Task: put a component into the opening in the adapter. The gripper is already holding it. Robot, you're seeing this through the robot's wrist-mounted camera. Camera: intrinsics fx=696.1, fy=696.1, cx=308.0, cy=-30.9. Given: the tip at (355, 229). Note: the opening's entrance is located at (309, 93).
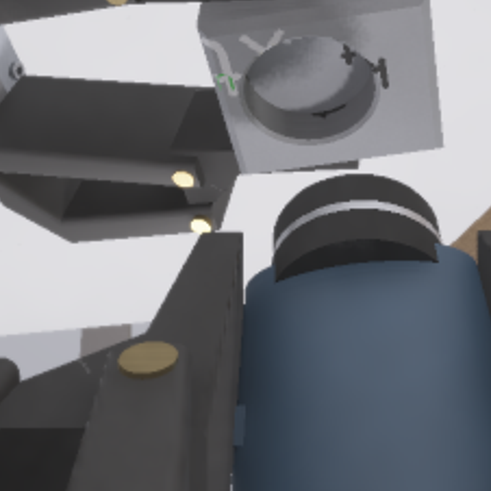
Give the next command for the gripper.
Shift the component 5.9 mm to the left and 0.6 mm toward the viewer. Then push it straight in.
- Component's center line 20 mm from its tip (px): (367, 367)
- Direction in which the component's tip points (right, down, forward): [-0.02, -0.50, 0.87]
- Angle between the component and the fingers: 31°
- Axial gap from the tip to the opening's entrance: 29.6 mm
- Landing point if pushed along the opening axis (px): (342, 94)
